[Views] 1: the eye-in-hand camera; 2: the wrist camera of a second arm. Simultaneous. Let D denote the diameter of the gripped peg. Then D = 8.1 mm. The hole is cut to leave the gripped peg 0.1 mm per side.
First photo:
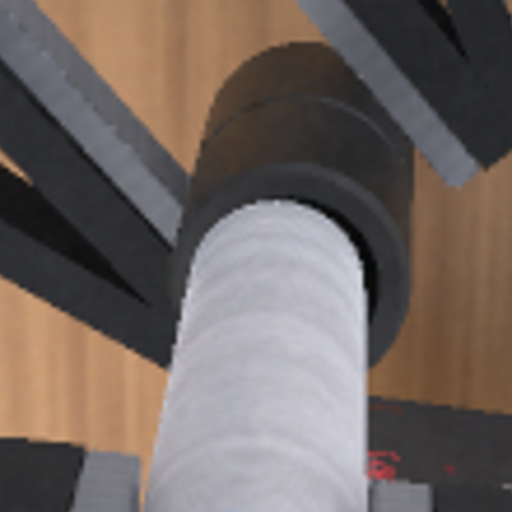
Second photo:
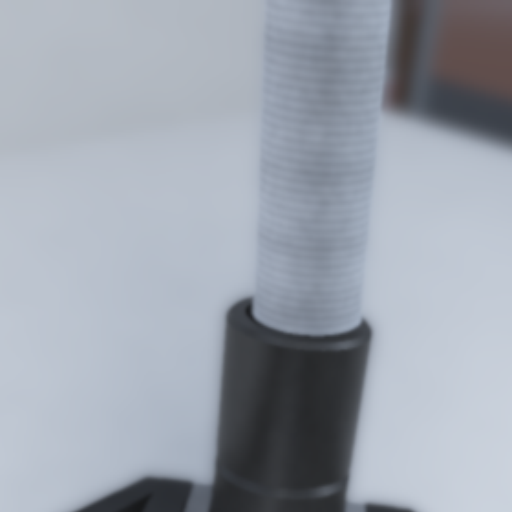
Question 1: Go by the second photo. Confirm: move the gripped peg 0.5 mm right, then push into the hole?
No. That move goes the wrong way. Swing the gripped peg's tail end 3° right, pivoting on its tip. Move the gripped peg 0.5 mm left. Then push it straight in.
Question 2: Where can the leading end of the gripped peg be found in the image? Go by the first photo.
(276, 288)
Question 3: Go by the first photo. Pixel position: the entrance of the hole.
(290, 284)
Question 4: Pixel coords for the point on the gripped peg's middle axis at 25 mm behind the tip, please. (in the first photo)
(260, 461)
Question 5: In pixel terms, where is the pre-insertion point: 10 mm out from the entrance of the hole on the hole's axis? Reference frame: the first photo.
(280, 358)
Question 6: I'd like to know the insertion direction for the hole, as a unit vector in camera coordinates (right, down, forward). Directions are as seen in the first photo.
[0.00, -0.49, 0.87]
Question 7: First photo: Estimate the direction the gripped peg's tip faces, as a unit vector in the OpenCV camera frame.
[-0.02, -0.44, 0.90]
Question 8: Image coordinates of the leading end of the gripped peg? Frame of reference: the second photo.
(307, 314)
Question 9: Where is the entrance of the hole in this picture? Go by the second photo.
(300, 316)
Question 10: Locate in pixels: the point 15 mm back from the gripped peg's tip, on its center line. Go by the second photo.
(322, 91)
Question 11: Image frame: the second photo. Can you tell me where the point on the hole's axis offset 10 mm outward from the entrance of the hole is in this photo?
(316, 174)
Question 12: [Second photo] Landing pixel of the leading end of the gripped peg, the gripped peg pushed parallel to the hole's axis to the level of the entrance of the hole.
(306, 318)
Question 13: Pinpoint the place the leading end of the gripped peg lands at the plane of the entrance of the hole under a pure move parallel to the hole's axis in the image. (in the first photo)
(277, 285)
